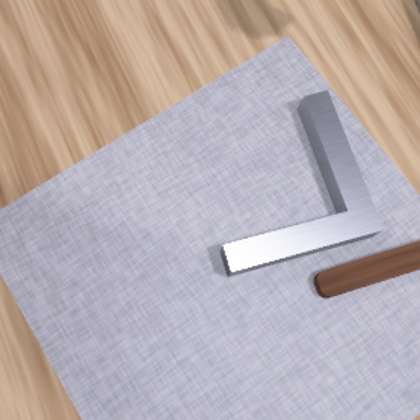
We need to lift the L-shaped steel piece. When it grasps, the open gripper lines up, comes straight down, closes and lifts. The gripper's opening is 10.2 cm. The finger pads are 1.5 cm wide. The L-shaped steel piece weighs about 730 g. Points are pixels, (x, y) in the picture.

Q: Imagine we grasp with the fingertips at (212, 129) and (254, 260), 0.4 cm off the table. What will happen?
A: A finger hits the L-shaped steel piece on the way in.
